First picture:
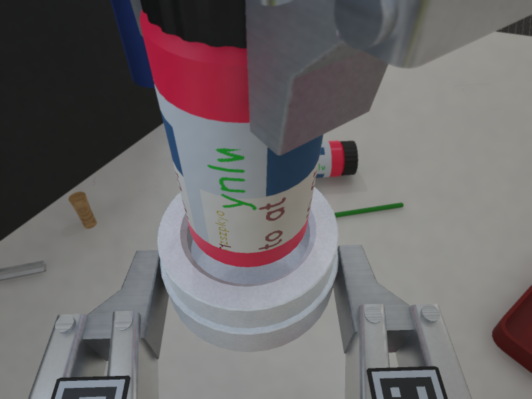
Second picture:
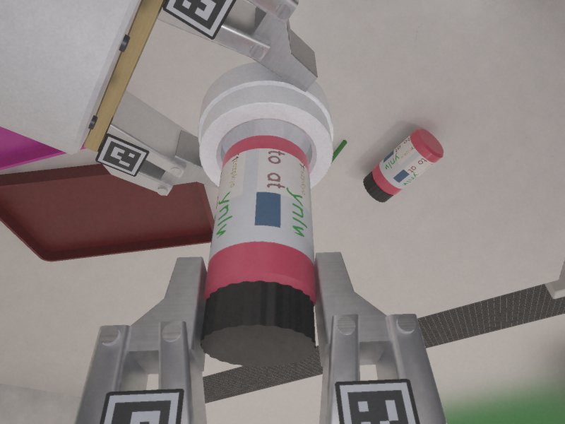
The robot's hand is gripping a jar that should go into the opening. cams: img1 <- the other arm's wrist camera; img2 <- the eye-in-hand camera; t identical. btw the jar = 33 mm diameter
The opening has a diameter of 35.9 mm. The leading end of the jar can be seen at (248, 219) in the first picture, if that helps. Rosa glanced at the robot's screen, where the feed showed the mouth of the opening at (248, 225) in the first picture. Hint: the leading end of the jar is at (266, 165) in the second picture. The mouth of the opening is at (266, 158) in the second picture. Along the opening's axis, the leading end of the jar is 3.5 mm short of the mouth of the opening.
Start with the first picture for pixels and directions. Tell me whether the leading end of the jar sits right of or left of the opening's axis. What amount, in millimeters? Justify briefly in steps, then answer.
Leading end at (248, 219), opening at (248, 225)
Gap along the axis ≈ 3.5 mm
Pushed straight in, it lands at (249, 226)
Its miss has a component of 0.5 px right
Scale that way ≈ 3.47 px/mm
Offset = 0.5 / 3.47 = 0.1 mm
So: Right, 0.1 mm
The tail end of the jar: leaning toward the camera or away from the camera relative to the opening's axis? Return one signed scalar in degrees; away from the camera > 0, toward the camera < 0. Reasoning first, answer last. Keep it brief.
Leading end at (248, 219)
50 mm back along its center line: (243, 51)
If it were straight, that would be at (237, 45)
The difference has a component of 5.5 px toward the camera
At about 2.61 px/mm, that's 5.5 / 2.61 = 2.1 mm
Its tail end leans asin(2.1 / 50) = 2° that way, so its leading end points away from the camera
So: -2
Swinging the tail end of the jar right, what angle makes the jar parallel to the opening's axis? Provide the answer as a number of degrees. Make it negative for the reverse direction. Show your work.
Leading end at (248, 219)
50 mm back along its center line: (243, 51)
If it were straight, that would be at (237, 45)
The difference has a component of 5.8 px right
At about 5.56 px/mm, that's 5.8 / 5.56 = 1.0 mm
Its tail end leans asin(1.0 / 50) = 1° that way, so its leading end points left
So: -1
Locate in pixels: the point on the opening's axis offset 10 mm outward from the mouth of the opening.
(246, 202)
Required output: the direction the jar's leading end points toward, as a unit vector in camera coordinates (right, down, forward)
[-0.02, 0.64, 0.77]
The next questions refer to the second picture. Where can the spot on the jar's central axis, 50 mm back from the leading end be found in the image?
(261, 280)
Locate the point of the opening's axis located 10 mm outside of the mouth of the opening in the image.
(267, 177)
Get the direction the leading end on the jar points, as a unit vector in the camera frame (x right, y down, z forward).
[0.00, -0.78, 0.63]
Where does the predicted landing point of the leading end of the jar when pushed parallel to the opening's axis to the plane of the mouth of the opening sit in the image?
(265, 158)
